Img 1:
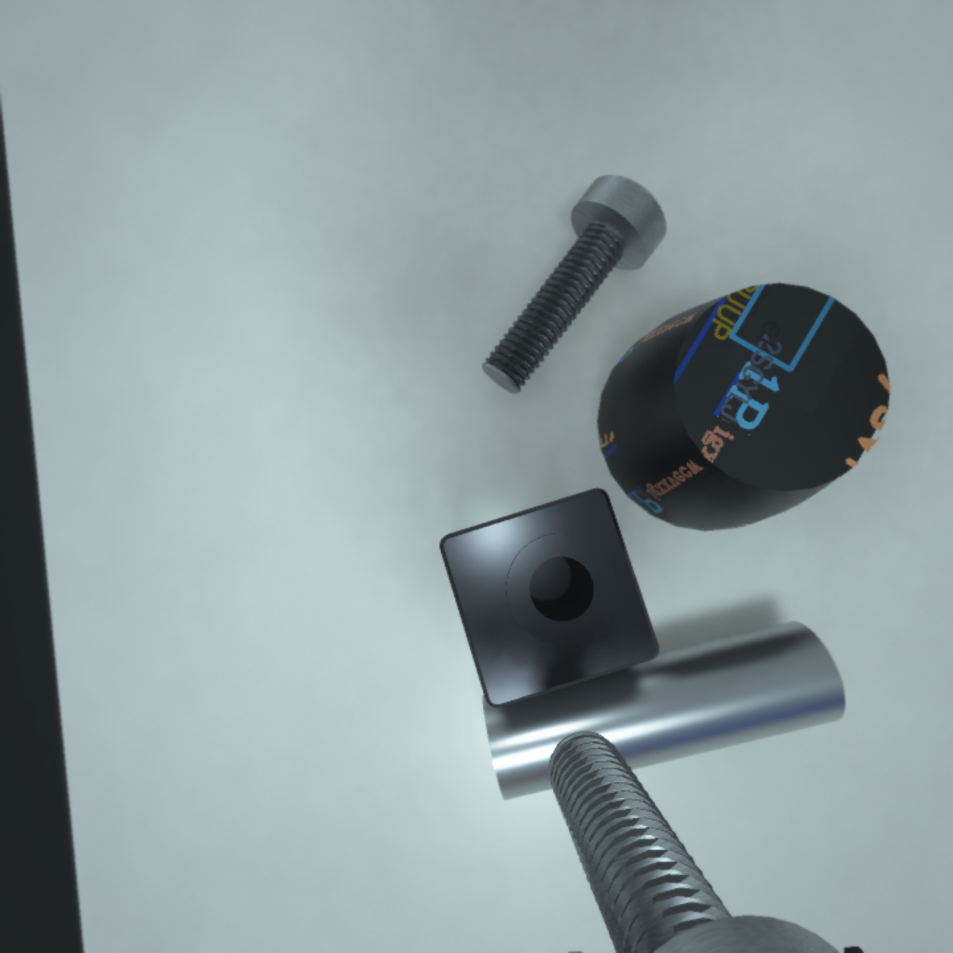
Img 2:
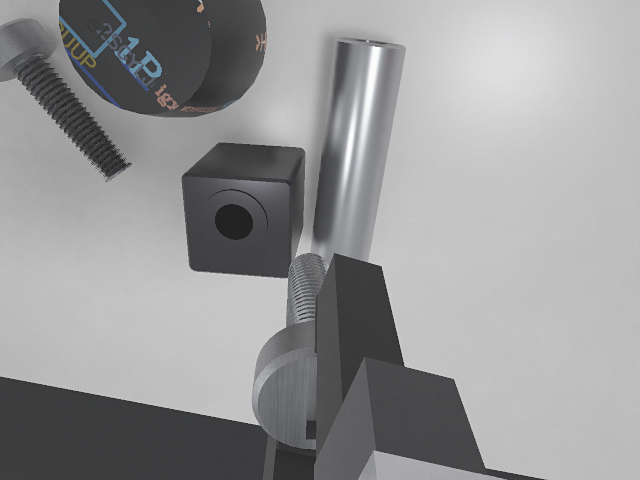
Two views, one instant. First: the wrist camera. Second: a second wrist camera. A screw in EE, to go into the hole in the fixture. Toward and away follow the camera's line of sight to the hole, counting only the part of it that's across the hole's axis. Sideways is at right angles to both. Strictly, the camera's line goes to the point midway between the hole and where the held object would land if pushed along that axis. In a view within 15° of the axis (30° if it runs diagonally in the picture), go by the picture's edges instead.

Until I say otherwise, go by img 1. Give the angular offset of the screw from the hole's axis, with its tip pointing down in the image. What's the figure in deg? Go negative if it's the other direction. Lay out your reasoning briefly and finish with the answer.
Tip at x=583, y=766
30 mm back along its center line: x=634, y=862
If it were straight, that would be at x=614, y=846
The difference has a component of 17.3 px down in the image
At about 6.72 px/mm, that's 17.3 / 6.72 = 2.6 mm
Its tail end leans asin(2.6 / 30) = 5° that way, so its tip points up in the image
Final answer: -5
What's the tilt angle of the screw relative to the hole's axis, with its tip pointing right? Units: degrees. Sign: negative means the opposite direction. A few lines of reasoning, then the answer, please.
Tip at x=583, y=766
30 mm back along its center line: x=634, y=862
If it were straight, that would be at x=614, y=846
The difference has a component of 20.8 px right
At about 6.39 px/mm, that's 20.8 / 6.39 = 3.3 mm
Its tail end leans asin(3.3 / 30) = 6° that way, so its tip points left
Final answer: -6
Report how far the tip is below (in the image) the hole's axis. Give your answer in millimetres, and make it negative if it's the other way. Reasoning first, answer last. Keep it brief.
Tip at x=583, y=766, hole at x=561, y=588
Gap along the axis ≈ 20.6 mm
Pushed straight in, it lands at x=570, y=732
Its miss has a component of 143.1 px down in the image
Scale that way ≈ 4.11 px/mm
Offset = 143.1 / 4.11 = 34.8 mm
Final answer: 34.8
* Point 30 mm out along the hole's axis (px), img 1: x=579, y=604
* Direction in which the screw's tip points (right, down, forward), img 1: [-0.08, 0.01, 1.00]
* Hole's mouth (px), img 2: x=233, y=222
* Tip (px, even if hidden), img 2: x=309, y=271
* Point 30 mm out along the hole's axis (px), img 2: x=213, y=255
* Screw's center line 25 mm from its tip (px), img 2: x=310, y=303
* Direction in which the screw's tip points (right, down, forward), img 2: [-0.04, -0.37, 0.93]
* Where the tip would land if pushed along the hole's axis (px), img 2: x=313, y=247
